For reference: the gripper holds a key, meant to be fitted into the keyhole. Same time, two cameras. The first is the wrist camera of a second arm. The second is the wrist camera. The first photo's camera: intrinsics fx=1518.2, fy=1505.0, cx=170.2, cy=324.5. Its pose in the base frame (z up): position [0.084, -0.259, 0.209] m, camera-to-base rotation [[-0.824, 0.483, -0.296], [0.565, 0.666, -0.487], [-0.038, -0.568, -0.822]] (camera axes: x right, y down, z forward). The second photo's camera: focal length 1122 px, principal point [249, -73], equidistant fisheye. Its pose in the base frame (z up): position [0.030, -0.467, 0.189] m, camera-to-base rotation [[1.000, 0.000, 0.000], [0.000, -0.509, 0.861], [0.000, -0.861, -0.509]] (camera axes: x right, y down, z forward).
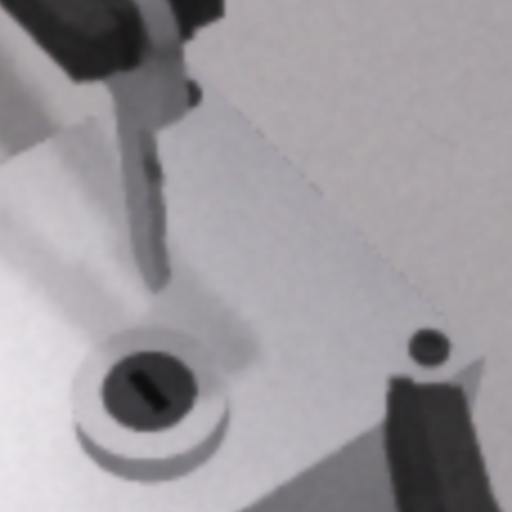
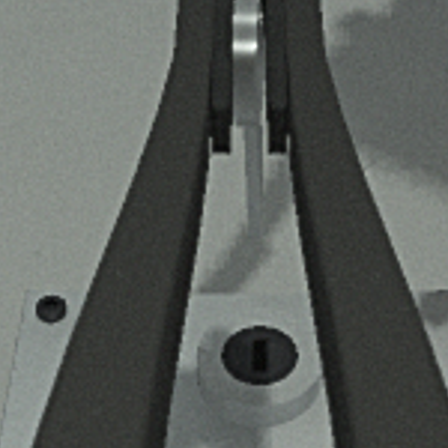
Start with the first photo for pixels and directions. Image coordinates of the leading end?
[155, 284]
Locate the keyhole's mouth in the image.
[149, 391]
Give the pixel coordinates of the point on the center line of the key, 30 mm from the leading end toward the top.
[133, 91]
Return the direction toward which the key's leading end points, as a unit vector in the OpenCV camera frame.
[0.07, 0.64, 0.77]
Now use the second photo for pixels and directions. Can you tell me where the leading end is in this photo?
[257, 233]
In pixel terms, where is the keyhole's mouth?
[259, 355]
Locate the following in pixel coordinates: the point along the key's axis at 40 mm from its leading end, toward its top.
[250, 33]
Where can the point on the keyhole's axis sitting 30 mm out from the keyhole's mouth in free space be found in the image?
[261, 231]
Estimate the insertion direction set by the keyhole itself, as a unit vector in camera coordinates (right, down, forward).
[0.00, 0.86, 0.51]
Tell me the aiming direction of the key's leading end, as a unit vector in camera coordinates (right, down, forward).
[0.03, 0.81, 0.58]
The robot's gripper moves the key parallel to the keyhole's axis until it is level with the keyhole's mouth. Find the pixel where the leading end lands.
[256, 342]
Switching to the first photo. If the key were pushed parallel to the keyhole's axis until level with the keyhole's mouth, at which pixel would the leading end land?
[164, 403]
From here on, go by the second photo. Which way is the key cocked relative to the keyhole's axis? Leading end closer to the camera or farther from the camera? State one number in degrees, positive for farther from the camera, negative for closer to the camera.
+5
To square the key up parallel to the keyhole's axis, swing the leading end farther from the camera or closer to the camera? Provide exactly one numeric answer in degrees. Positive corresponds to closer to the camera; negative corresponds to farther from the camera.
+5
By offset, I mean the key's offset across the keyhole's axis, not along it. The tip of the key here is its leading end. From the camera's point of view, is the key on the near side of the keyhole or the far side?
The far side.
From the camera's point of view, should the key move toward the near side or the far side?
Toward the near side.
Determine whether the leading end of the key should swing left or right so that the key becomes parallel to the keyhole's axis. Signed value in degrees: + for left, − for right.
+1
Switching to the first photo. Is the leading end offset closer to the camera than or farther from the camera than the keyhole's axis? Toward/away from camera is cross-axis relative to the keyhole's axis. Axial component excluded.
closer
